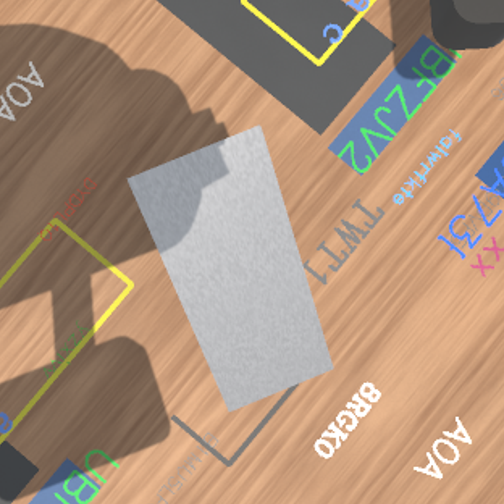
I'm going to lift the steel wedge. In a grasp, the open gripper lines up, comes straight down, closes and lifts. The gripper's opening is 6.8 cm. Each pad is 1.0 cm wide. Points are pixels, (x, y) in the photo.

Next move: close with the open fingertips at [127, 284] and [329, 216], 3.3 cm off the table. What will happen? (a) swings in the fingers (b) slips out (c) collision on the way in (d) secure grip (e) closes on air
d
